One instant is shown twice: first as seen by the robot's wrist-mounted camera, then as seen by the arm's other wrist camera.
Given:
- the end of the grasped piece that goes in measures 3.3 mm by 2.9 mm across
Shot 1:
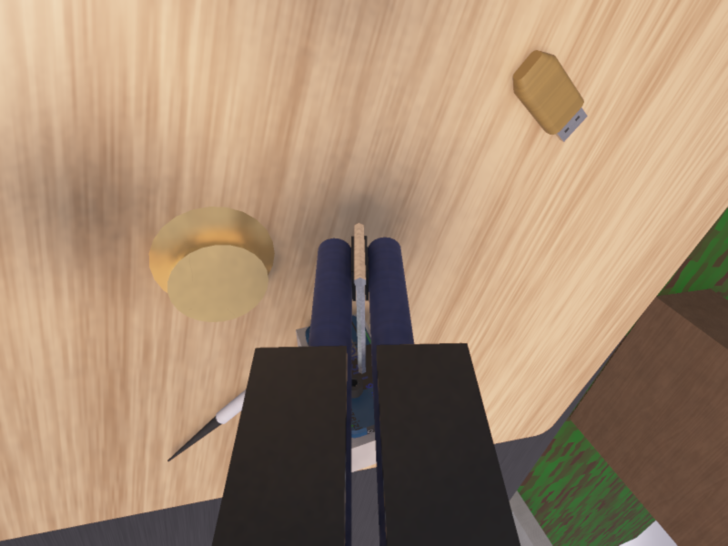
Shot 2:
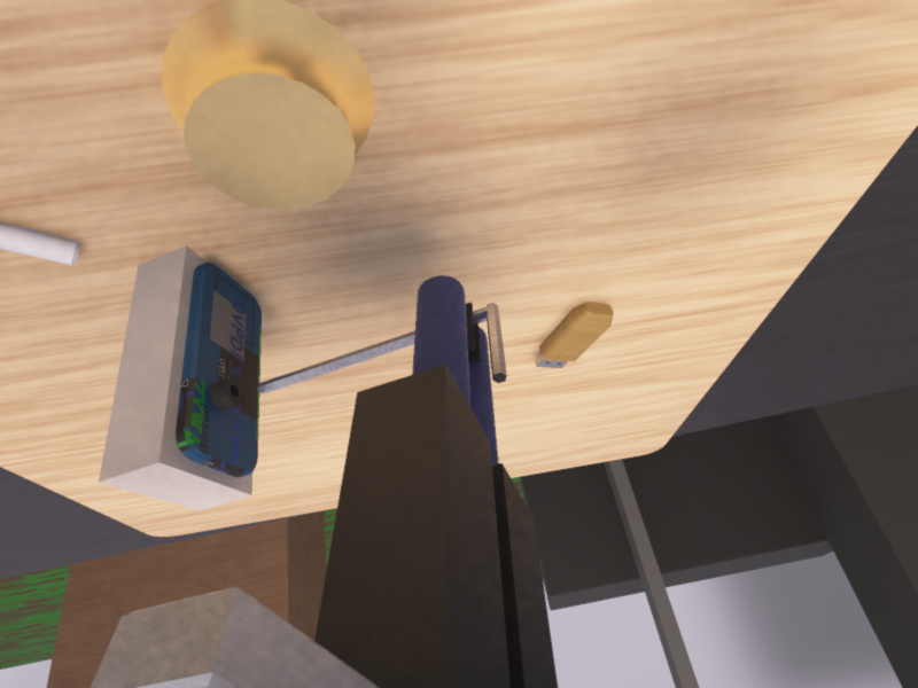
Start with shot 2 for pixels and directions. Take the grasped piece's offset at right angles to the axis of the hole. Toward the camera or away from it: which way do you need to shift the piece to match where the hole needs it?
Toward

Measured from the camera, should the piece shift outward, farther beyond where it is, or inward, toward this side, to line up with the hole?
Inward

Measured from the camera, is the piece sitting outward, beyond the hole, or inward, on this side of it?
Outward

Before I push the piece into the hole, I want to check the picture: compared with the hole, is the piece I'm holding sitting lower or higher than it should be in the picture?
lower

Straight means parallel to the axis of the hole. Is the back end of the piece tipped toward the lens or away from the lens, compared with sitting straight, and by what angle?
Toward the lens, 2°

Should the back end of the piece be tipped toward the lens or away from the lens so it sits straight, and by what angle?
Away from the lens, 2°

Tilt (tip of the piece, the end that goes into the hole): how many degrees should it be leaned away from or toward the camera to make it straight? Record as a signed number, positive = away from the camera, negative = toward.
-2°
